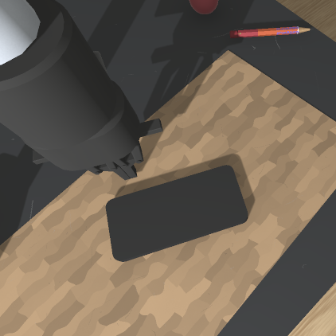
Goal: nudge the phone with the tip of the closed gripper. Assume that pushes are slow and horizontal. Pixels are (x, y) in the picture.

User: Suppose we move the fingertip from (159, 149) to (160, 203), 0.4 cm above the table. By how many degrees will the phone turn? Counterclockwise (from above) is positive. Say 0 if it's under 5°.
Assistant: 13

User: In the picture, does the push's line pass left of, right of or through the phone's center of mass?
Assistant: Left of it

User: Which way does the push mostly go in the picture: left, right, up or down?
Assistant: down
